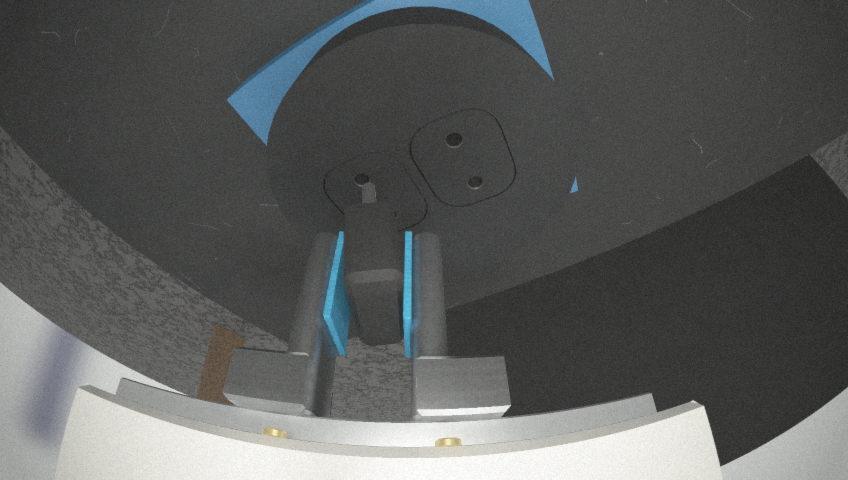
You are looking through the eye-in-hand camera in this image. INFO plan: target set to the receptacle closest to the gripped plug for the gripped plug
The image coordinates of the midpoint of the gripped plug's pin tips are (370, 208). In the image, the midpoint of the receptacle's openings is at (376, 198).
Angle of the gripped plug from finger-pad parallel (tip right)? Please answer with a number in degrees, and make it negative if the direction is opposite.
-8
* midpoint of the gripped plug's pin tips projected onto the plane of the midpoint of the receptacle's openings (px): (371, 200)
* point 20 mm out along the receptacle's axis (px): (372, 241)

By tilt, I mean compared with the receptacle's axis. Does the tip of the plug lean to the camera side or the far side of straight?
It leans to the far side, by 3°.

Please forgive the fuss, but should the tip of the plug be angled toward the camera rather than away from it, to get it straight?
Yes
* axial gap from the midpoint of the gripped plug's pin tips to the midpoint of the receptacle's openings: 0.0041 m
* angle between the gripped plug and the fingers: 8°
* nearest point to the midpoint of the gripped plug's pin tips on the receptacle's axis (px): (375, 206)

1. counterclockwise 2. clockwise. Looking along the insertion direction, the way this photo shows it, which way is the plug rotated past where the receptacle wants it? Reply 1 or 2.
2

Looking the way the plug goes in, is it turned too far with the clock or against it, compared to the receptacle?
With it
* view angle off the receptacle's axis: 42°
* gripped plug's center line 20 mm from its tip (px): (373, 252)

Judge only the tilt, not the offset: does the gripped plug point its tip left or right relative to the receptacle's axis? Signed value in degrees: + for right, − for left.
-6

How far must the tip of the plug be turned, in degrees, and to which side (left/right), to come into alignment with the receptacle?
6 degrees, right
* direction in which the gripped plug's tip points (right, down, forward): [-0.15, -0.72, 0.68]
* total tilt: 7°
